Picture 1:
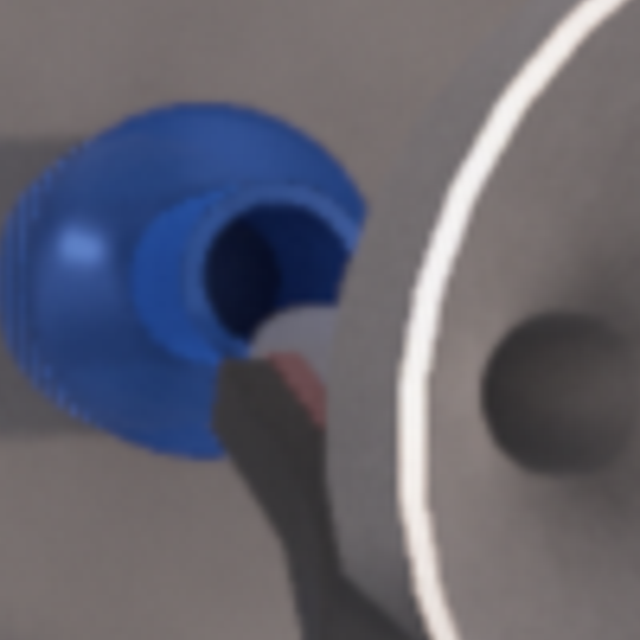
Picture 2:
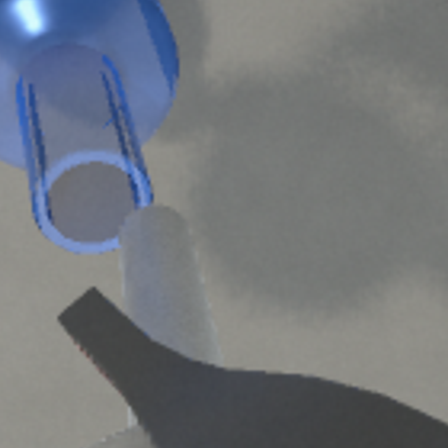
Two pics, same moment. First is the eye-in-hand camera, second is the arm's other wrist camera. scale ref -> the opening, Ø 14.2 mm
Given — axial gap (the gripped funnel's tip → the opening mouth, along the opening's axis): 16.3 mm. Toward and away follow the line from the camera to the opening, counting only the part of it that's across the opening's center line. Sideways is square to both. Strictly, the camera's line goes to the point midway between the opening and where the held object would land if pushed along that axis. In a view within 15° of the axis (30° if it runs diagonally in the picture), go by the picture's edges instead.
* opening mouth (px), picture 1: [277, 276]
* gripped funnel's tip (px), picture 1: [305, 366]
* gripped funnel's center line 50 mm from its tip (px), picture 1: [563, 394]
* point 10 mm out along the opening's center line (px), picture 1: [299, 274]
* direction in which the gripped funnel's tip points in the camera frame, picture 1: [-0.08, 0.01, 1.00]
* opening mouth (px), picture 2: [93, 203]
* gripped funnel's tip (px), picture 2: [154, 237]
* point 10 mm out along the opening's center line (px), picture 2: [100, 240]
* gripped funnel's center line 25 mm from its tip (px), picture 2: [169, 332]
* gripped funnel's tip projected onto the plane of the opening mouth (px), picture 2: [138, 176]
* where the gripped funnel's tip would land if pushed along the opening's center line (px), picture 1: [269, 360]

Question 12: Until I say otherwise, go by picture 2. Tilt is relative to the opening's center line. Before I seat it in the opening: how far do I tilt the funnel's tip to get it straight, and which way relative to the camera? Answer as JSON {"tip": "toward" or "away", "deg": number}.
{"tip": "toward", "deg": 7}

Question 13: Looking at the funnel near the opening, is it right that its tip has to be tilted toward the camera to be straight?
Yes

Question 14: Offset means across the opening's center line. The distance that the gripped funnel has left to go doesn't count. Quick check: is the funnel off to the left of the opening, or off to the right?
It's off to the right.

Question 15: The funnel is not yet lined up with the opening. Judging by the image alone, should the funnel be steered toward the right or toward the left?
Toward the left

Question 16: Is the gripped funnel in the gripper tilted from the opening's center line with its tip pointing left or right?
right

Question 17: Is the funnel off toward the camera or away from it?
toward

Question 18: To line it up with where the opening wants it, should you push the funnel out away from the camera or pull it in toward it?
Push out
